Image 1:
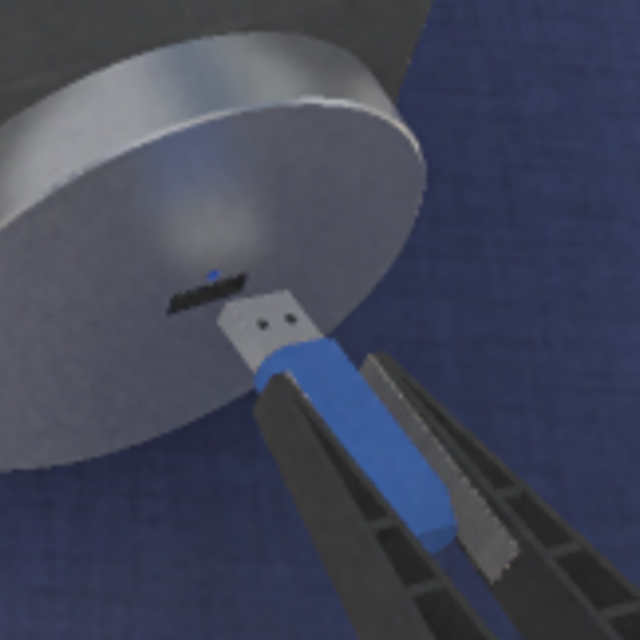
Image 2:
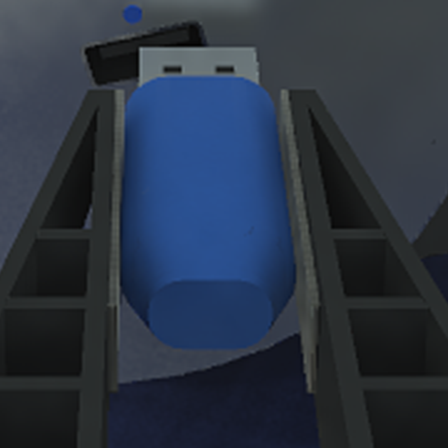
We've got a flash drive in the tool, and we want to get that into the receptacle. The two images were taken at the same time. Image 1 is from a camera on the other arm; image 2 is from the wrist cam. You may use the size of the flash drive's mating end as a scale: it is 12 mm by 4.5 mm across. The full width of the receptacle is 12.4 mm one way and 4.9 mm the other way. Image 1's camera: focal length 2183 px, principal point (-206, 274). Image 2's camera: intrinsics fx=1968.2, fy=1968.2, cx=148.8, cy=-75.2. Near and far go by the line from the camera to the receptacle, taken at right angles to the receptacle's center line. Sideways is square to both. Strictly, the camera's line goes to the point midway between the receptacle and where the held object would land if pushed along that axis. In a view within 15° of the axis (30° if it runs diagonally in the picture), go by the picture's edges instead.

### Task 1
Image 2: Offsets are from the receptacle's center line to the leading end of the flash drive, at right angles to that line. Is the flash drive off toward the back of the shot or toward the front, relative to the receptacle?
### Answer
Toward the front
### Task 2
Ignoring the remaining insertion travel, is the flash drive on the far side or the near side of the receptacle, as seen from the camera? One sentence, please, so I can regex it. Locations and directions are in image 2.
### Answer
It is on the near side.
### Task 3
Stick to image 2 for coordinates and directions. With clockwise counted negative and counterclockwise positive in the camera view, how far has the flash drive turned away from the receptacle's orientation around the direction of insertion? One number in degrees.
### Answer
-15°
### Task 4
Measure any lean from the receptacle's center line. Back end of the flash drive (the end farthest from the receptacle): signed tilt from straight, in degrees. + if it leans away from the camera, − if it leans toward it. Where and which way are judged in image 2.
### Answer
-6°
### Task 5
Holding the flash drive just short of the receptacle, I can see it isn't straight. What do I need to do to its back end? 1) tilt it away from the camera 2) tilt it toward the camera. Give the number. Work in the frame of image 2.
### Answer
1
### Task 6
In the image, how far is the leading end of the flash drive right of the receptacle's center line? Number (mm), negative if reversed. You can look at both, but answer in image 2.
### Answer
+5.4
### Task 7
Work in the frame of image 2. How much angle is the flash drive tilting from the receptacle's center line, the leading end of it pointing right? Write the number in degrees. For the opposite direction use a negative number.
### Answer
-2
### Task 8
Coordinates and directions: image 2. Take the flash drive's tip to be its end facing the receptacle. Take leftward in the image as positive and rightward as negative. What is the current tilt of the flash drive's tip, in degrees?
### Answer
2°
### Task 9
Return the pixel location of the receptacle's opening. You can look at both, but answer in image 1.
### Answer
(206, 293)
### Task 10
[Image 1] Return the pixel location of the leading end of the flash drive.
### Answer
(252, 305)
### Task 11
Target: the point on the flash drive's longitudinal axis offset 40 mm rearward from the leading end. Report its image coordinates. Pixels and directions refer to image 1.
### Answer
(397, 502)
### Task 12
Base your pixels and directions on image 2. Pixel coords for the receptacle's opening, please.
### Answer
(145, 55)
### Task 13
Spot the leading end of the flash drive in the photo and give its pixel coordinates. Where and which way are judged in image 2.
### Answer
(197, 65)
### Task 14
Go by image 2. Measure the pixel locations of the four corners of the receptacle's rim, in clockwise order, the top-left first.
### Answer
(83, 47), (196, 23), (208, 62), (95, 86)
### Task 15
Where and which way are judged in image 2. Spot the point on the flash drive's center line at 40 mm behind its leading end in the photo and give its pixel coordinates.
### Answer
(207, 267)
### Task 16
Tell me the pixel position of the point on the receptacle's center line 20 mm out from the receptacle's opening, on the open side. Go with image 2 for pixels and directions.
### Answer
(138, 161)
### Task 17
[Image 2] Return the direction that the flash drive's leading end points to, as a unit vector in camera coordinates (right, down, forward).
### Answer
[0.00, -0.36, 0.93]
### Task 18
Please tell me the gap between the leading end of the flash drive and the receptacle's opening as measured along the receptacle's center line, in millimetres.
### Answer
4.3 mm
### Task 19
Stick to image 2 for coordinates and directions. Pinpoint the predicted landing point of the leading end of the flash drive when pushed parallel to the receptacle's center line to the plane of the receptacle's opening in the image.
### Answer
(197, 44)
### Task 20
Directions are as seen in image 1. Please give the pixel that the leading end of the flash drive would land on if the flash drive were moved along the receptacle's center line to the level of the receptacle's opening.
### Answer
(239, 283)
